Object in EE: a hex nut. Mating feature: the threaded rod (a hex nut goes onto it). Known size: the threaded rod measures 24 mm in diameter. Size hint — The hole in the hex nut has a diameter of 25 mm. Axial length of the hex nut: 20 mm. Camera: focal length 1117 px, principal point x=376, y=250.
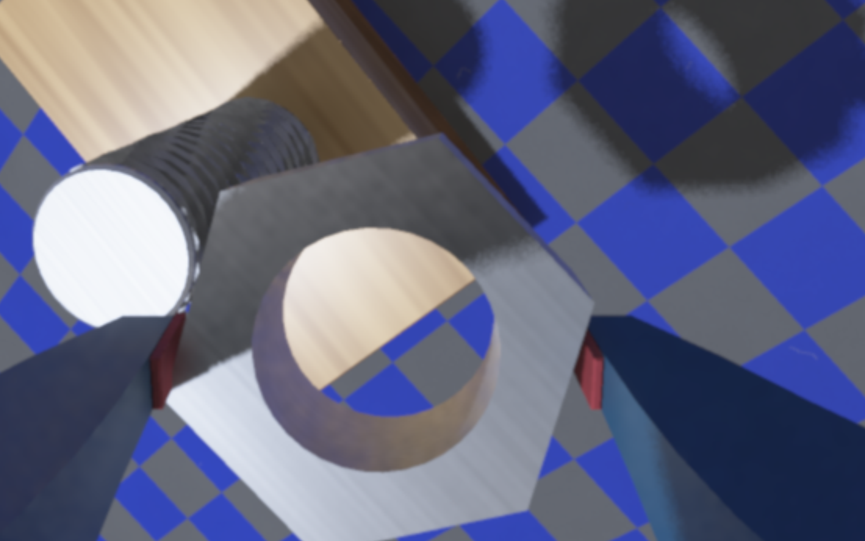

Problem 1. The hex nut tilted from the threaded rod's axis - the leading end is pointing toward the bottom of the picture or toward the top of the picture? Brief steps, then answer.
Leading end at x=388, y=314
20 mm back along its center line: x=375, y=351
If it were straight, that would be at x=342, y=380
The difference has a component of 29.8 px toward the top of the picture
At about 9.19 px/mm, that's 29.8 / 9.19 = 3.2 mm
Its back end leans asin(3.2 / 20) = 9° that way, so its leading end points toward the bottom of the picture
=> down

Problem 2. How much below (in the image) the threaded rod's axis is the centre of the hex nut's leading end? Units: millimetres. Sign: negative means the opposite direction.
3.0

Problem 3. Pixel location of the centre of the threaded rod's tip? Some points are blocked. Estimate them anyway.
x=109, y=252

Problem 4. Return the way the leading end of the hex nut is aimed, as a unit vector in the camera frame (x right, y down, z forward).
[0.07, -0.13, 0.99]

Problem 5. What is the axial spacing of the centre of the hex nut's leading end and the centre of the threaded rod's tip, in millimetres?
6.0 mm

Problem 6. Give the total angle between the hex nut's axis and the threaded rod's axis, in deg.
13 degrees
